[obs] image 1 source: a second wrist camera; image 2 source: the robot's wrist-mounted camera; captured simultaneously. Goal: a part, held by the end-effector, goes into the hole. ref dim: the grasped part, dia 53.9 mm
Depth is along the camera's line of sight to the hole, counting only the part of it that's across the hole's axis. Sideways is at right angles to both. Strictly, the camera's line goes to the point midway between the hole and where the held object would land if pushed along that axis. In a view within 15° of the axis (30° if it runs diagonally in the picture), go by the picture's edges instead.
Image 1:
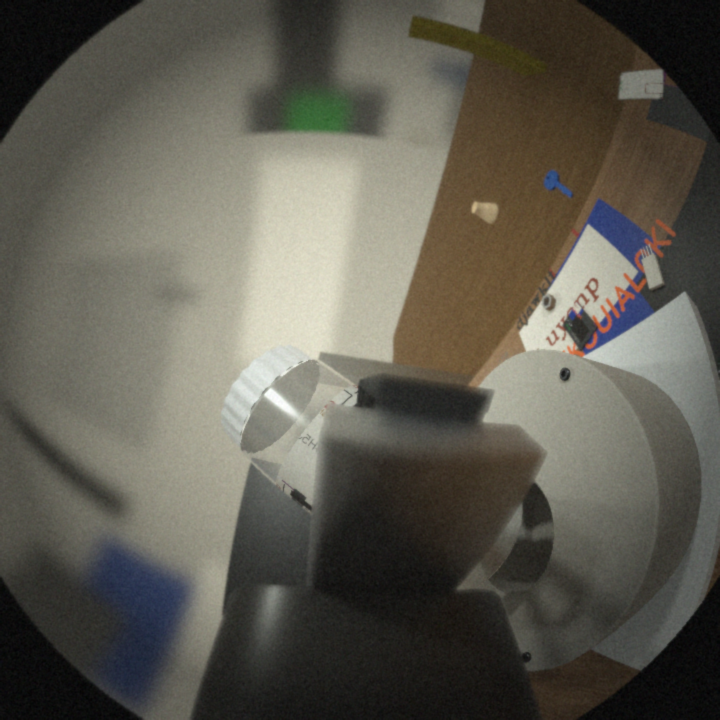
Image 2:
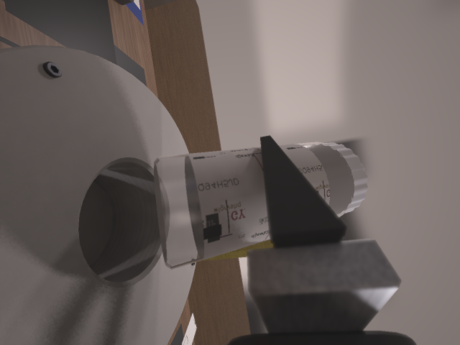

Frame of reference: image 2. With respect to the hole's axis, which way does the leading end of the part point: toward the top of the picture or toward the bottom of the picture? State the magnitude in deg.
Down, 4°
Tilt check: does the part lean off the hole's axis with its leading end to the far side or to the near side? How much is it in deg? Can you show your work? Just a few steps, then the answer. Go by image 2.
If it were straight, the part would be seen about 58° from end-on
It's seen about 87° from end-on
Its tail end leans 87 - 58 = 29° to the far side, so its leading end points to the near side
Answer: Near side, 29°
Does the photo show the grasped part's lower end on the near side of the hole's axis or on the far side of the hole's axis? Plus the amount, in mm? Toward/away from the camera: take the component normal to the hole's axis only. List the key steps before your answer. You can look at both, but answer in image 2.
Image 2: leading end at [160, 210], hole at [138, 215]
Image 1: leading end at [479, 541], hole at [505, 535]
Let g be the gap along the axis, d the offset away from image 2's camera, and s the offset downward in image 2
s ≈ -0.9 mm
In image 2 it looks 9.8 mm out along the axis: 0.79 g + 0.61 d = 9.8
In image 1 it looks 1.1 mm across the axis (down is positive): -0.98 d + 0.2 s = 1.1
Solving: g = 13.4 mm, d = -1.3 mm
Answer: Near side, 1.3 mm
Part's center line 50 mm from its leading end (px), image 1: [385, 485]
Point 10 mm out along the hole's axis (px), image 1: [487, 538]
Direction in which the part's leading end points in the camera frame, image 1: [0.81, 0.53, -0.25]
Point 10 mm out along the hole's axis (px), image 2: [156, 213]
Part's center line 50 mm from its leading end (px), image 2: [250, 193]
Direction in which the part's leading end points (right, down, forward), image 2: [-0.93, 0.11, -0.36]
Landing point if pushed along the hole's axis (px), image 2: [136, 214]
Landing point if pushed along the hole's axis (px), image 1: [504, 538]
